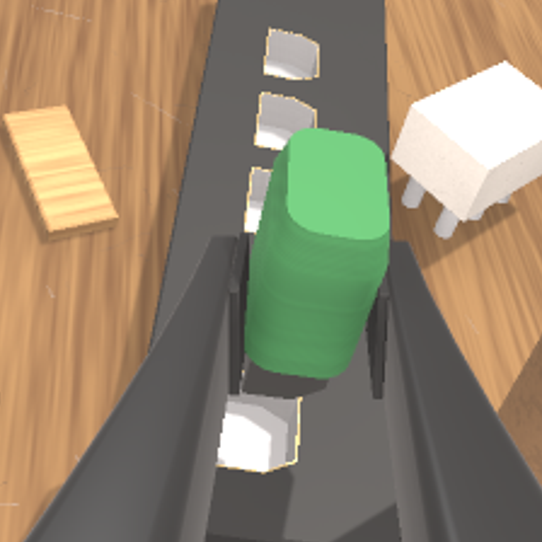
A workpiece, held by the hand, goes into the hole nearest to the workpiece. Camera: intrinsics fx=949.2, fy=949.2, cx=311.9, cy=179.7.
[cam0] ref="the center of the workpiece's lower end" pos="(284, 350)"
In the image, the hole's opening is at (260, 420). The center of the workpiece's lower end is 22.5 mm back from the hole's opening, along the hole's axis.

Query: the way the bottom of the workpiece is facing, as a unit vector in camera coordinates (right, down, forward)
[-0.21, 0.73, 0.65]

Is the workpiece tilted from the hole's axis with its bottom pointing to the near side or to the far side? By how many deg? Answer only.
near side, 2.3°

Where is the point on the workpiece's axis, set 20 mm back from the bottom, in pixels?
(309, 270)

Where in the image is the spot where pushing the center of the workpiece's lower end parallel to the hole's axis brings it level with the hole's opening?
(260, 421)

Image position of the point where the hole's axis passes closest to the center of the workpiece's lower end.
(285, 350)

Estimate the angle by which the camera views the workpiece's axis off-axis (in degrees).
39.3°

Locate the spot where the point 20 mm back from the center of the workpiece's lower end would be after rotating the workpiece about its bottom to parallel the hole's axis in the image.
(311, 275)
